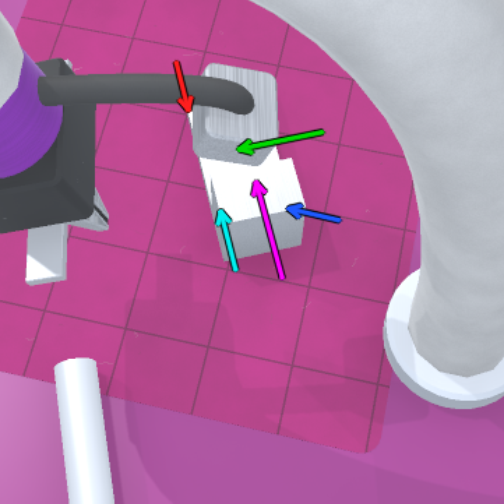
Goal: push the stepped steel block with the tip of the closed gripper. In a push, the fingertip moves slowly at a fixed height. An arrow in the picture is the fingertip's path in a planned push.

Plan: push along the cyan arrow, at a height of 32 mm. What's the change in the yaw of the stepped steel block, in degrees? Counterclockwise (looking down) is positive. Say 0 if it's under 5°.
-24
